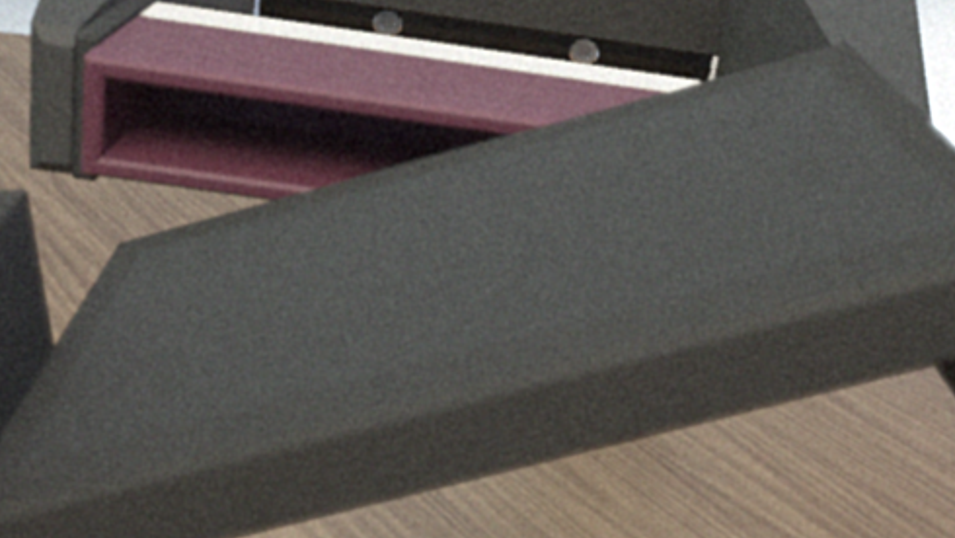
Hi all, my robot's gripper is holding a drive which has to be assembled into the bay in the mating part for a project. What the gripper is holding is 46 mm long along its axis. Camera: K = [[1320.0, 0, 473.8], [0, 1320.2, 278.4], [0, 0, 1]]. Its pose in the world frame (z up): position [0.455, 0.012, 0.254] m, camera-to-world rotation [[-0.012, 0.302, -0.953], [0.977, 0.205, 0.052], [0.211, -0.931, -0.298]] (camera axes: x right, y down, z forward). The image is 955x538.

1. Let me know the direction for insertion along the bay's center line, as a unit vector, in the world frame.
[-1.00, 0.00, 0.08]

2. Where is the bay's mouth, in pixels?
[476, 173]

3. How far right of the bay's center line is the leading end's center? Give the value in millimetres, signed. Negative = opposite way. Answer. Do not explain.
+0.4

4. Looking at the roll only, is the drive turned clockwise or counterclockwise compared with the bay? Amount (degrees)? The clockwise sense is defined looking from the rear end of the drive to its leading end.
24 degrees counterclockwise

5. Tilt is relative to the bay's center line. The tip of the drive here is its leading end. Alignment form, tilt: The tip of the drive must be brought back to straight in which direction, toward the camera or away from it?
The tip must be brought back 2° away from the camera.

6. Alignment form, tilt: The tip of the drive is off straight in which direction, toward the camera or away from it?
The tip is off straight by 2° toward the camera.

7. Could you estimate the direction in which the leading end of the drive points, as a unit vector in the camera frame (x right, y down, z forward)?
[0.00, -0.41, 0.91]

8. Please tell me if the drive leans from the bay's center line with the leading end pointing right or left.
Left

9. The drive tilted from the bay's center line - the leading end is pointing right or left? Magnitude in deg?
2 degrees left

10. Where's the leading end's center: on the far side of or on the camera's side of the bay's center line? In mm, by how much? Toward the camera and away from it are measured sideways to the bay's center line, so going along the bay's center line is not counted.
0.2 mm to the camera's side

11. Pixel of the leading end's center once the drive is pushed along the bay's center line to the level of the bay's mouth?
[481, 171]

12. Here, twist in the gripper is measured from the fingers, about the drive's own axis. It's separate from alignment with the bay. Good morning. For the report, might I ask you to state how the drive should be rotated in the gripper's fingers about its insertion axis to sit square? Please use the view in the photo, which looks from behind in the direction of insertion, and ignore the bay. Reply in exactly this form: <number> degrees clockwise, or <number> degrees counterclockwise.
15 degrees clockwise

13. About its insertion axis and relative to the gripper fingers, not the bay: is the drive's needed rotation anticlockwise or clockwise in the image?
clockwise

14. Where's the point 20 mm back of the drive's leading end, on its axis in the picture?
[483, 261]

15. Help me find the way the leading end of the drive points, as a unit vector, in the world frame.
[-0.99, -0.04, 0.11]

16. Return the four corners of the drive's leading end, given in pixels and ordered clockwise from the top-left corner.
[130, 244], [838, 49], [847, 102], [150, 290]

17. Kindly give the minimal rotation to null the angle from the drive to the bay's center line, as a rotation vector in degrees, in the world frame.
[0, -2, -2]

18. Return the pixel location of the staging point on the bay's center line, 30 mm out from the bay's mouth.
[465, 301]

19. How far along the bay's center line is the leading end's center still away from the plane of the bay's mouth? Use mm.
1.0 mm
